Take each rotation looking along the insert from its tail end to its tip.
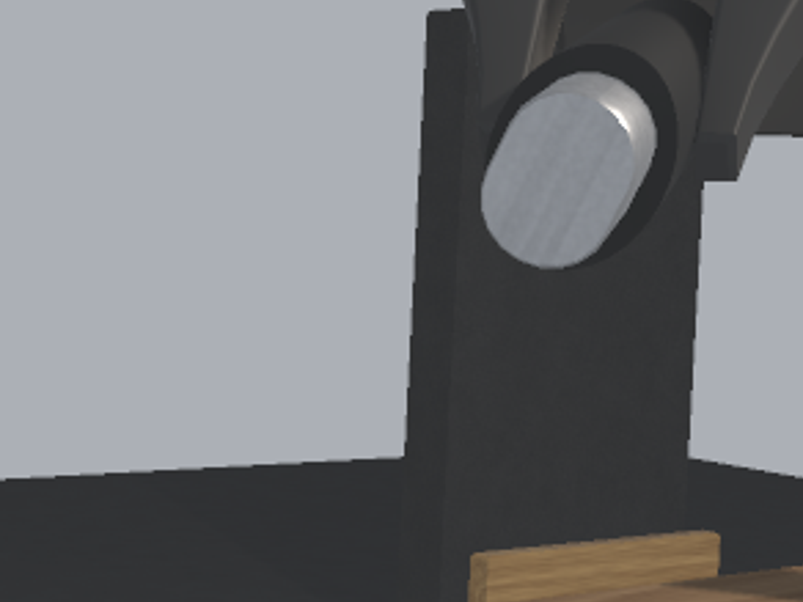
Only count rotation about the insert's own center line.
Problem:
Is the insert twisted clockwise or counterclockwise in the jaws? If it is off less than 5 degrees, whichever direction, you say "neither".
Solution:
counterclockwise
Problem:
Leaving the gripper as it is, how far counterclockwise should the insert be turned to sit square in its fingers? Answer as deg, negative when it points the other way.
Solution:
-26
